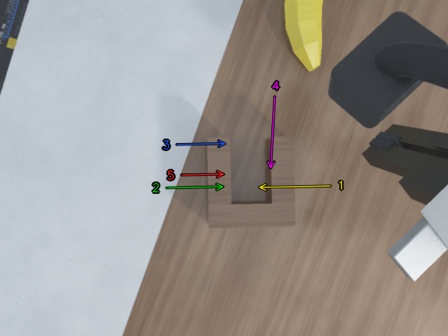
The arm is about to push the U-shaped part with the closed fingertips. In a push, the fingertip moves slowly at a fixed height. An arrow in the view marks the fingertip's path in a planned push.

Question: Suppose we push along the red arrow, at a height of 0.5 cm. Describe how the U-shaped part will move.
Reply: It slides, and turns clockwise by about 20° (seen from above).
